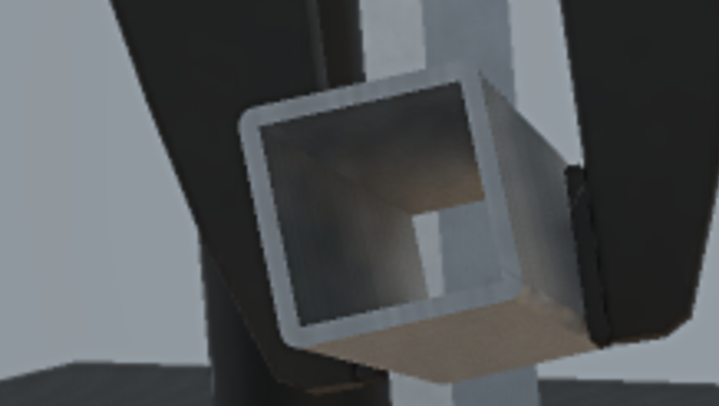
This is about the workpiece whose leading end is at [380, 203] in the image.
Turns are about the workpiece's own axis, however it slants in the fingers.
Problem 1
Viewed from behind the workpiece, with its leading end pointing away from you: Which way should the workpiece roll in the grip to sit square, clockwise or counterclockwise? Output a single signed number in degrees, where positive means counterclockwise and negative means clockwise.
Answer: 3.7
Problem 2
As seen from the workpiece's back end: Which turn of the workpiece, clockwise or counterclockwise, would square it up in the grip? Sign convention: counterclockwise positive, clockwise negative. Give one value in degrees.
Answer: 3.7
